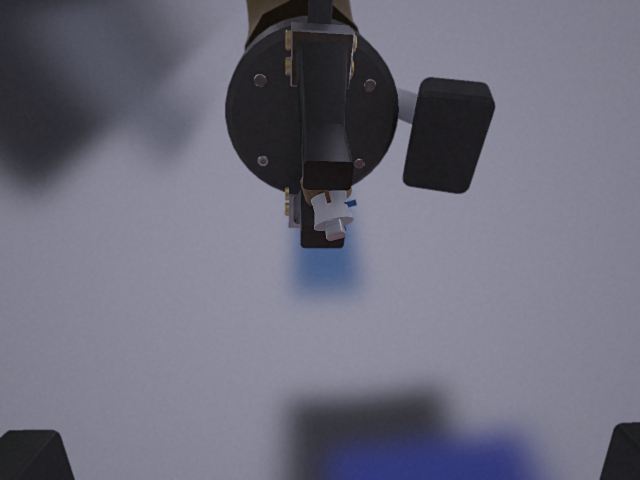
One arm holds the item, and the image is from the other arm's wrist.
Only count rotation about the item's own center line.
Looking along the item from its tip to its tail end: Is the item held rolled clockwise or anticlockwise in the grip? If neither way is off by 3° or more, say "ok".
anticlockwise

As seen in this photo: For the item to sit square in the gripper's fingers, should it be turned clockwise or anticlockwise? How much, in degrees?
clockwise, 18°
